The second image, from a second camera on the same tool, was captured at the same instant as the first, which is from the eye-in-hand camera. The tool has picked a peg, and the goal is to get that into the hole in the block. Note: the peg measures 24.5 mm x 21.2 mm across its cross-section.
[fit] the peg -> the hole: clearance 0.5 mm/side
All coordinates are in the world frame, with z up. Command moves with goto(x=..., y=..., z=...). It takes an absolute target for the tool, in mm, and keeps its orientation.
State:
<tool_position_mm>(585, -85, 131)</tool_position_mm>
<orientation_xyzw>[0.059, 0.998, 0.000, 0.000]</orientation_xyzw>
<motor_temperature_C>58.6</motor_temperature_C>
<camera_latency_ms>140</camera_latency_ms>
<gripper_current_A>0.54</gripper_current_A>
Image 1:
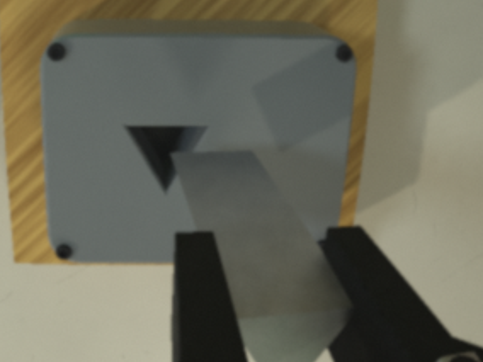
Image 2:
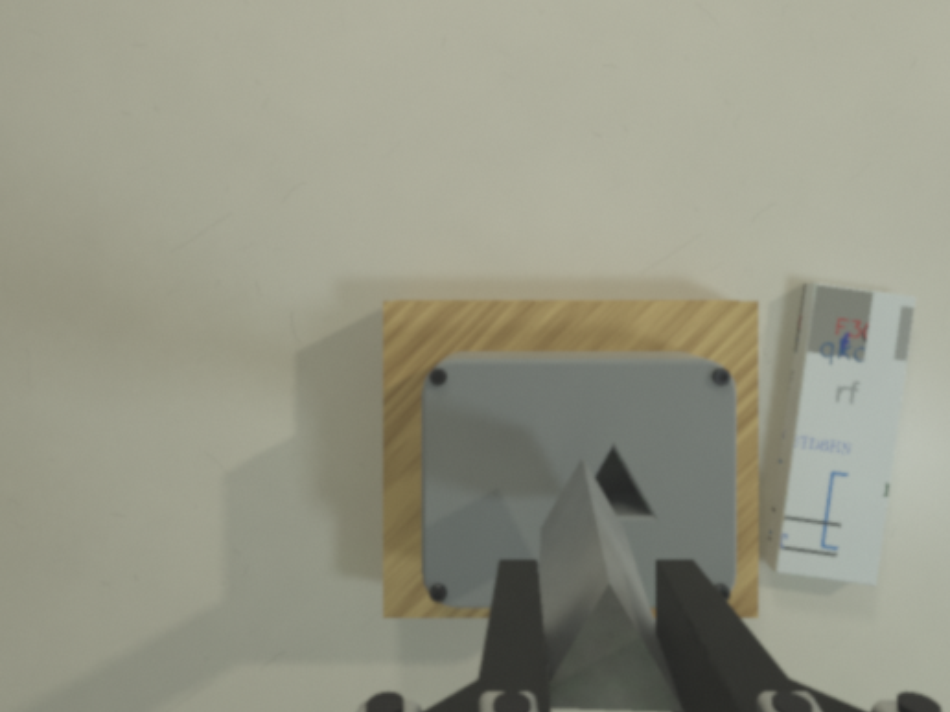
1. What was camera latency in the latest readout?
140 ms
